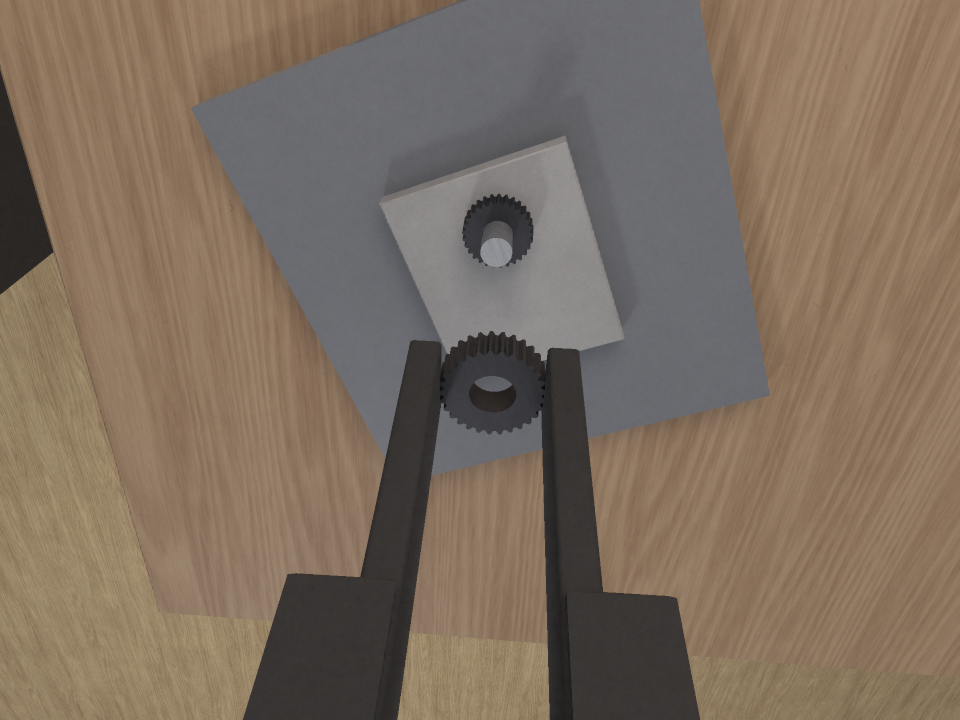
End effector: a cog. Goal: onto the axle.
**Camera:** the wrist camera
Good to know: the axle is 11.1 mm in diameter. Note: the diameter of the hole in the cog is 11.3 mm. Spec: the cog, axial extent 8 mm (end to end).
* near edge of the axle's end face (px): [497, 237]
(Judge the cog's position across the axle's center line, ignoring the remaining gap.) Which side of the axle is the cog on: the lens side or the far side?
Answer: the lens side
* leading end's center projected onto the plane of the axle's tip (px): [503, 235]
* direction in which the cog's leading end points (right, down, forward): [0.05, -0.60, 0.80]
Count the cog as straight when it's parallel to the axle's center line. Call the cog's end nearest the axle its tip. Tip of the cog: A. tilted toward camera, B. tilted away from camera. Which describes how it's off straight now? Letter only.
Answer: A
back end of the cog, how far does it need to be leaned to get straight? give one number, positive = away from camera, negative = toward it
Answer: -4°
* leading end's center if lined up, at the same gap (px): [484, 394]
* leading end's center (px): [493, 374]
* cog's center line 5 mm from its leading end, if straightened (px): [492, 385]
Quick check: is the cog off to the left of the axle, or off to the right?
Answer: It's off to the right.
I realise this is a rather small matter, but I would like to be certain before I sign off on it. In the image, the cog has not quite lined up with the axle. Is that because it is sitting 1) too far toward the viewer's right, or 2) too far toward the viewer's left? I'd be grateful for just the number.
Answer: 1
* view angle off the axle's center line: 25°
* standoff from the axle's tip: 83.6 mm
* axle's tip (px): [496, 252]
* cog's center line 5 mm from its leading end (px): [492, 386]
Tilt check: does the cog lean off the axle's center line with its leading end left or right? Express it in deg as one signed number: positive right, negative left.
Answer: 0
